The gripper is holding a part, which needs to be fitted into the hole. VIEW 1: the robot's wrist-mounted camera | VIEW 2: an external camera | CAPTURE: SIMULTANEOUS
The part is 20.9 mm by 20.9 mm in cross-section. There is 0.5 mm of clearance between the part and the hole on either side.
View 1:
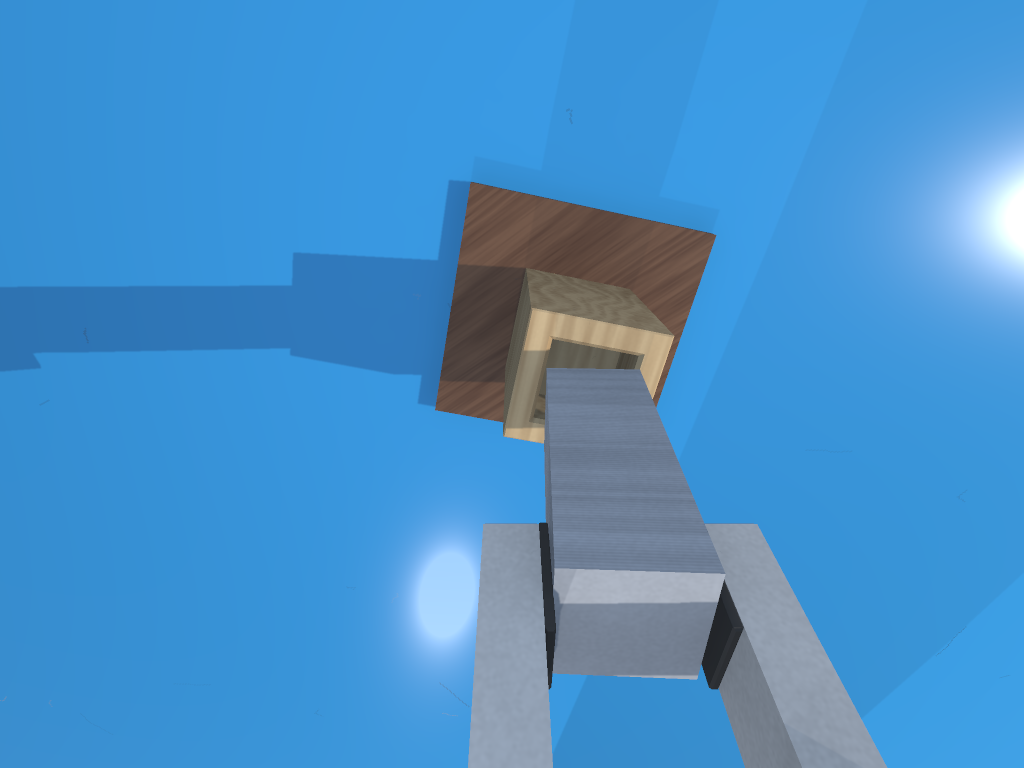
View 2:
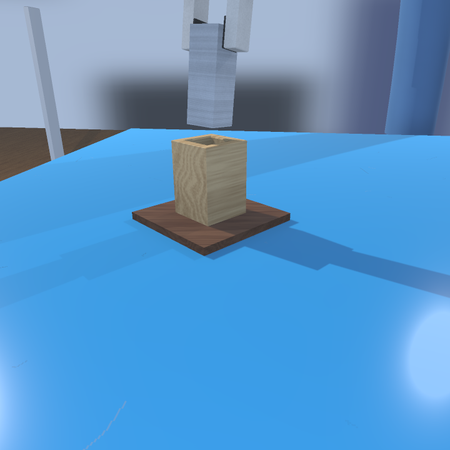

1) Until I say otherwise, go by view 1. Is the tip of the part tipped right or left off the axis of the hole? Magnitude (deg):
right, 4°

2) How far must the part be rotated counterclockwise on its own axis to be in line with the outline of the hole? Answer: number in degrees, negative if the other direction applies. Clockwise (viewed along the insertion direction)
-11

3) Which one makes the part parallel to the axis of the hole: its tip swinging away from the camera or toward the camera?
away

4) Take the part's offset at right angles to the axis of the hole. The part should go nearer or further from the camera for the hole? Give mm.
Nearer, 0.8 mm.
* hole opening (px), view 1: [585, 389]
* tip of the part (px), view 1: [589, 408]
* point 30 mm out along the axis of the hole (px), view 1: [605, 450]
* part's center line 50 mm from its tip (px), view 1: [621, 579]
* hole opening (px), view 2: [209, 140]
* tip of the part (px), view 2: [209, 125]
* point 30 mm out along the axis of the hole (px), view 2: [207, 92]
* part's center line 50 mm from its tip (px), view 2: [214, 40]
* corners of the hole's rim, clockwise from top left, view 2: [185, 140], [210, 135], [232, 140], [207, 144]
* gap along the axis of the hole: 9.6 mm
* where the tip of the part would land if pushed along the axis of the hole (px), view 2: [209, 139]
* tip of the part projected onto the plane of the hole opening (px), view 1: [584, 392]

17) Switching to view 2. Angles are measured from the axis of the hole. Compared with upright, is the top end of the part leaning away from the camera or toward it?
away

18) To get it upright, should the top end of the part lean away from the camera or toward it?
toward
